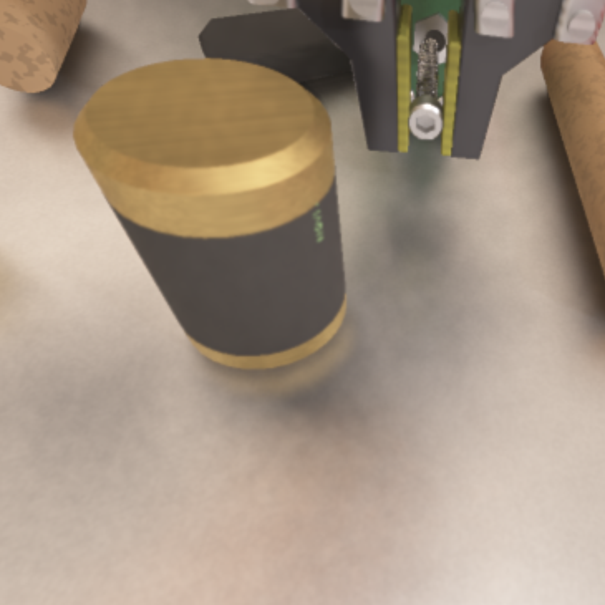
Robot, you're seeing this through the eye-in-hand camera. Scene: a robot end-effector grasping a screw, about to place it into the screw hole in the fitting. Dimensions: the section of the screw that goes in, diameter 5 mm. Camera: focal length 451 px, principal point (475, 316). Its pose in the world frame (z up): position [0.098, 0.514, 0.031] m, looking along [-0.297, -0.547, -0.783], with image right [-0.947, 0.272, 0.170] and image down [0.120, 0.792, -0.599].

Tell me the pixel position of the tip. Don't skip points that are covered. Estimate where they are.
(428, 47)

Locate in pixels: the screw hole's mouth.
(435, 41)

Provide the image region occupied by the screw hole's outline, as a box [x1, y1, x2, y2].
[424, 29, 445, 52]

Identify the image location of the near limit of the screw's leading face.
(431, 38)

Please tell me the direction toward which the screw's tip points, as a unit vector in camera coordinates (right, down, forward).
[-0.04, -0.80, 0.60]

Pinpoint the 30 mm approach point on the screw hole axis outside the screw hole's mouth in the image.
(420, 99)

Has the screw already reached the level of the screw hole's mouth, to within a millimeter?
Yes

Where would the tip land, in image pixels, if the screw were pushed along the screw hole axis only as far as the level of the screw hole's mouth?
(428, 47)

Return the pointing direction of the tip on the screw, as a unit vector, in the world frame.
[-0.23, -0.97, 0.00]

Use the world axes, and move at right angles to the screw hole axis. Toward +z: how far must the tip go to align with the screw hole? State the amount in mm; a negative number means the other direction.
1.7

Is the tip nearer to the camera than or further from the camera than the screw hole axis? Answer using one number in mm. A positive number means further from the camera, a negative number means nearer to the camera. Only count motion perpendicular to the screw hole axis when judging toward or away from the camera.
1.9

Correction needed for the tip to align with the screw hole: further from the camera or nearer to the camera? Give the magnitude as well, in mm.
Nearer, 1.9 mm

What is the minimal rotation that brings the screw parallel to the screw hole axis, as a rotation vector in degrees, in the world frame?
[0, 0, -5]

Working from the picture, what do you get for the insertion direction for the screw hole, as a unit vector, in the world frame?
[-0.32, -0.95, 0.00]

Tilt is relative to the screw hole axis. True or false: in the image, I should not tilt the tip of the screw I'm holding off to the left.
True

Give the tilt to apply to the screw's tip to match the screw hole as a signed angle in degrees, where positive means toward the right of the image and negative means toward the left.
+5°

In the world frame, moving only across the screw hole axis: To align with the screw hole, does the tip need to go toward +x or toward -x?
-x
